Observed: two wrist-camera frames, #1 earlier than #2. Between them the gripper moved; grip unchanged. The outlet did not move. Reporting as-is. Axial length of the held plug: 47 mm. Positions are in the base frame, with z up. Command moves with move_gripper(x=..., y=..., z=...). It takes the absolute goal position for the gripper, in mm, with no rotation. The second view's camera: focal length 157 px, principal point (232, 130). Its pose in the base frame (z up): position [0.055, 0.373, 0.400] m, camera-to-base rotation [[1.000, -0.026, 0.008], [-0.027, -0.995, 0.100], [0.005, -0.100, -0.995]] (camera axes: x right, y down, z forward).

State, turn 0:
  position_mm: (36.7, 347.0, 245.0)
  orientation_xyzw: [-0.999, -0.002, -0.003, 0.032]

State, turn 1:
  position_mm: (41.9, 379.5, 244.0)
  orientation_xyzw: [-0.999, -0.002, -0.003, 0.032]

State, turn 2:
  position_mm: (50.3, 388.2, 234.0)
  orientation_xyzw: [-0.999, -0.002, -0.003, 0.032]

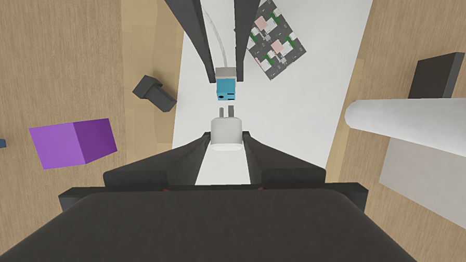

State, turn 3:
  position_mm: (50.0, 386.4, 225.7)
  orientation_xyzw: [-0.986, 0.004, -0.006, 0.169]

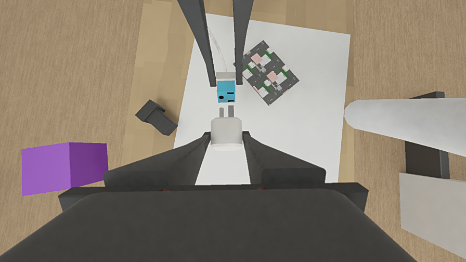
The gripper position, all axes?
(50.0, 386.4, 225.7)
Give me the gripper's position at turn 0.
(36.7, 347.0, 245.0)
